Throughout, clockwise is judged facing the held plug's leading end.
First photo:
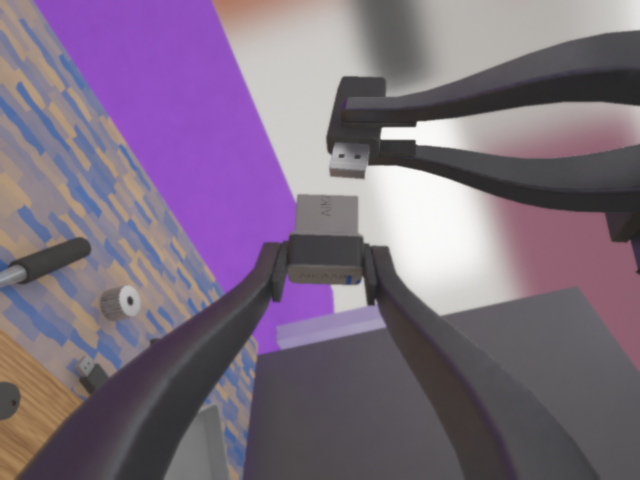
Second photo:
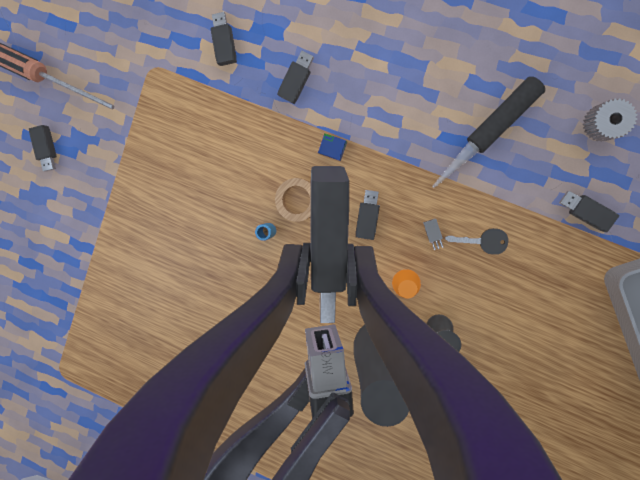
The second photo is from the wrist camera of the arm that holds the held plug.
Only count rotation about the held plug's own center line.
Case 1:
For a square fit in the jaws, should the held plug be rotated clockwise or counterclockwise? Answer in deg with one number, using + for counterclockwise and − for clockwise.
4
